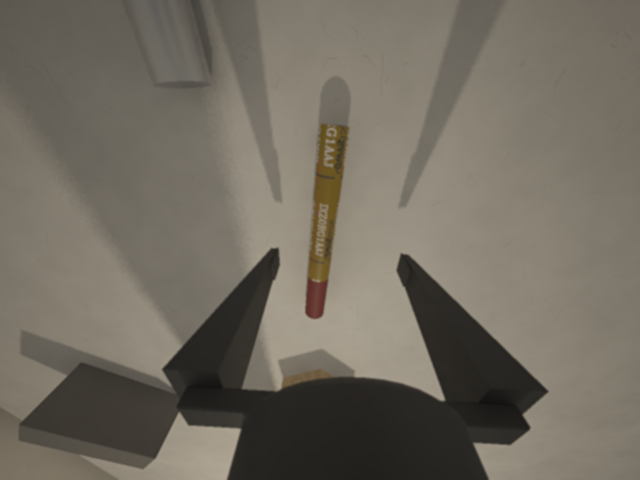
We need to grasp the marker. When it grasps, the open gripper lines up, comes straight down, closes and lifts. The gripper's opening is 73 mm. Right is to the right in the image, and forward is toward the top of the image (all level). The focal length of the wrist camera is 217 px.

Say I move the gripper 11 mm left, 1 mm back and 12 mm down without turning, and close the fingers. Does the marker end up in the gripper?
No.
